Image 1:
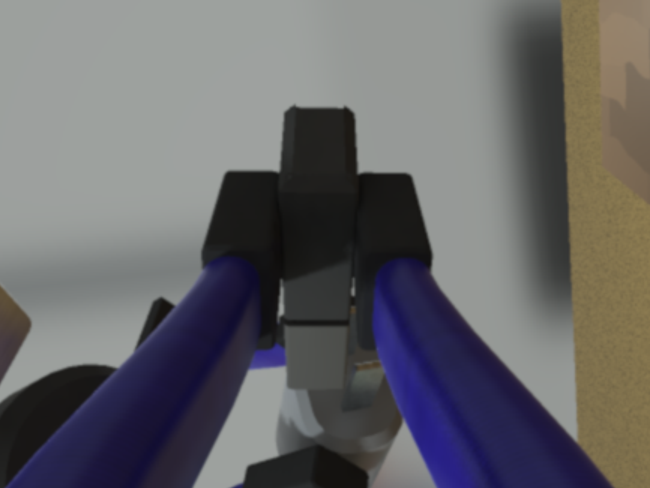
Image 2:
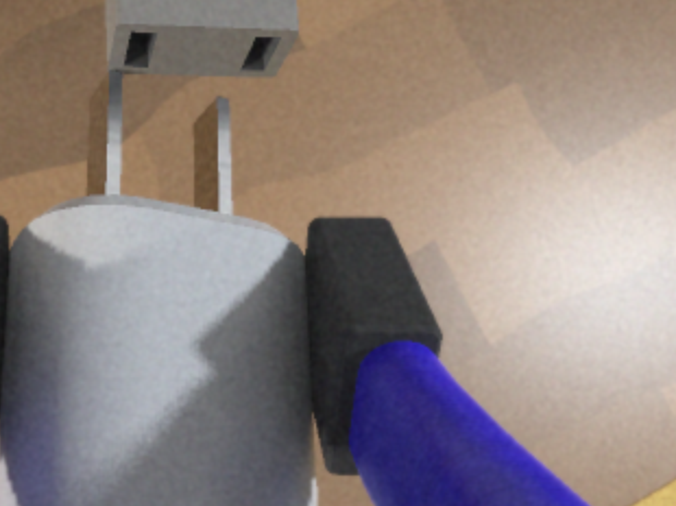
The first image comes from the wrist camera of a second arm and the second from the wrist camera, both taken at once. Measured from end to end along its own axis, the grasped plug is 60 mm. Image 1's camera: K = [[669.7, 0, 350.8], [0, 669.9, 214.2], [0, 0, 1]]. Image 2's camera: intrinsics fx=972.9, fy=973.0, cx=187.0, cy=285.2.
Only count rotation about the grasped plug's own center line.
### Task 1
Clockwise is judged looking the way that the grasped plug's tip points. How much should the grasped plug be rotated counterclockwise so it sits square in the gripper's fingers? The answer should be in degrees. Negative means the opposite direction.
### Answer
23

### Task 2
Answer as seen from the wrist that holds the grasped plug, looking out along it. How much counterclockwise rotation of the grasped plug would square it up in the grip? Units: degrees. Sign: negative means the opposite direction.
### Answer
23
